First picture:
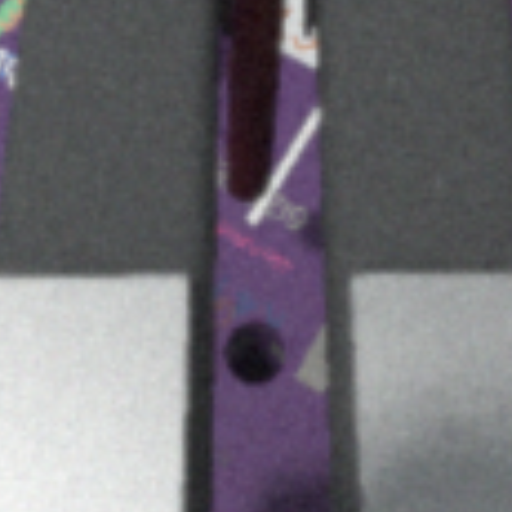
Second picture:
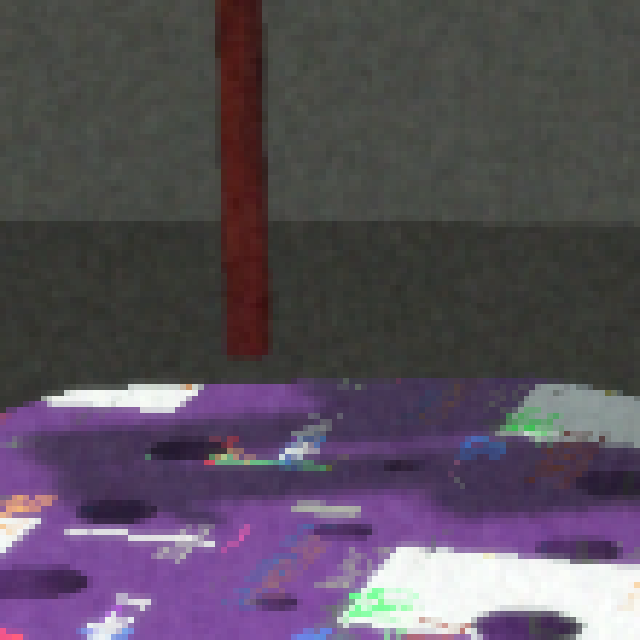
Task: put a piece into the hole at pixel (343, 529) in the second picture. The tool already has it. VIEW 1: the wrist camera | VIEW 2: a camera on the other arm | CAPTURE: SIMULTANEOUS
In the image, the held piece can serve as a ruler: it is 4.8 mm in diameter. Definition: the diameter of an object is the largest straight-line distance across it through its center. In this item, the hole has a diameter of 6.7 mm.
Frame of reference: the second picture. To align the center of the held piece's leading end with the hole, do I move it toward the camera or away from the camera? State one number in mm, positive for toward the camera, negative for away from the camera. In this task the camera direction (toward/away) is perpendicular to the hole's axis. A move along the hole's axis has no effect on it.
-3.3
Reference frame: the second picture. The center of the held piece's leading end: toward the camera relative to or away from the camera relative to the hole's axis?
toward
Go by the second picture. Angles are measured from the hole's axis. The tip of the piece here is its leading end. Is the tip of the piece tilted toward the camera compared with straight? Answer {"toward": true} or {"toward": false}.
{"toward": true}
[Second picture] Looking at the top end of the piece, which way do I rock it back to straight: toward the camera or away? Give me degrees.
Toward the camera, 2°
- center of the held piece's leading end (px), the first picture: (248, 180)
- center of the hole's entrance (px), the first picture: (255, 352)
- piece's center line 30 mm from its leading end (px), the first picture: (257, 27)
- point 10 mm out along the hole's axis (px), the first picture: (254, 321)
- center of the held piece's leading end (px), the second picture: (248, 353)
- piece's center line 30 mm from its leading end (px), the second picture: (240, 70)
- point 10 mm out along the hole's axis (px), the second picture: (343, 440)
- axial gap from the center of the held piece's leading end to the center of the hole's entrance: 20.5 mm
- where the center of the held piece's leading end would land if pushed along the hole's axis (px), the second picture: (248, 539)
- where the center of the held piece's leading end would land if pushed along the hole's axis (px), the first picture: (250, 254)
